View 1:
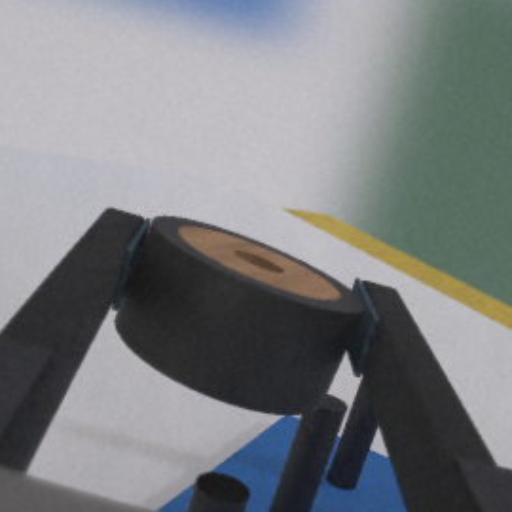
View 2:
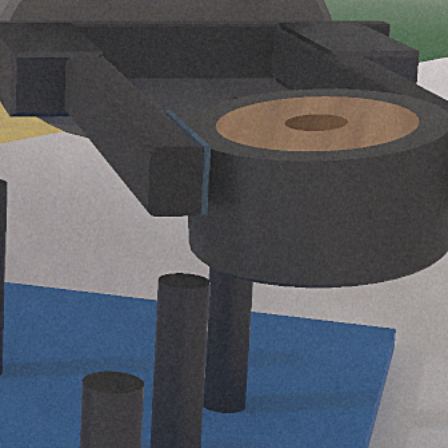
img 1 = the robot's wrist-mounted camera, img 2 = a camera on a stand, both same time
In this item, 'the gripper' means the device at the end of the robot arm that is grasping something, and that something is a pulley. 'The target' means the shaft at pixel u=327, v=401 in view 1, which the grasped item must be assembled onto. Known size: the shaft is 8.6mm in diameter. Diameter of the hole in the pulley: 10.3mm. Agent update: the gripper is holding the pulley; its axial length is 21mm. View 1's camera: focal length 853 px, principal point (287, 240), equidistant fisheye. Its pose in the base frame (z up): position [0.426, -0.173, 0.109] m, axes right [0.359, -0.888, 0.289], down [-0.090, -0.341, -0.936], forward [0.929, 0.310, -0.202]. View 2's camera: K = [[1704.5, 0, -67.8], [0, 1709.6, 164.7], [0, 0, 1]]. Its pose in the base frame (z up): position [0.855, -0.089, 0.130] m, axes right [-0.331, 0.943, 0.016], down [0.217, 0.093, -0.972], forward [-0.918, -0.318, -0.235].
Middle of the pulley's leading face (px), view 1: (218, 360)
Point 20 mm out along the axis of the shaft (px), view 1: (358, 312)
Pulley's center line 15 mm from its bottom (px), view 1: (247, 291)
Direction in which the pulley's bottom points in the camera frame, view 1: [-0.38, 0.91, 0.15]
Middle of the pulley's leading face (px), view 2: (318, 243)
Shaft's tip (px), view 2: (184, 280)
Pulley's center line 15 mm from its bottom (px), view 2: (316, 158)
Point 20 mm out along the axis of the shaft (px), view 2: (190, 162)
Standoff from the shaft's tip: 4.6 mm
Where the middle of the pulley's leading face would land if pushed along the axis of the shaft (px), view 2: (316, 269)
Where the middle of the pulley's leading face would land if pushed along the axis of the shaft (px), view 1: (212, 381)
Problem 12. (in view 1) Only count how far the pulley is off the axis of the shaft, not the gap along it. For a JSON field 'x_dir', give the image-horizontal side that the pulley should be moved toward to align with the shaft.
right
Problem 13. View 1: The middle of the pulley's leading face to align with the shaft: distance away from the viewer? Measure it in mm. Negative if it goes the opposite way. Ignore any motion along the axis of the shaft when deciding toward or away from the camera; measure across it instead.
+9.0
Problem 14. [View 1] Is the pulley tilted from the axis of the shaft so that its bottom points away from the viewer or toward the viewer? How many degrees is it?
3 degrees toward
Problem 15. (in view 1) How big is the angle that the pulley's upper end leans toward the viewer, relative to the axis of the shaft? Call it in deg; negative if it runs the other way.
-3
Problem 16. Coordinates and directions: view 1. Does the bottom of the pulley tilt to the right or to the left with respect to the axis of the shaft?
Left
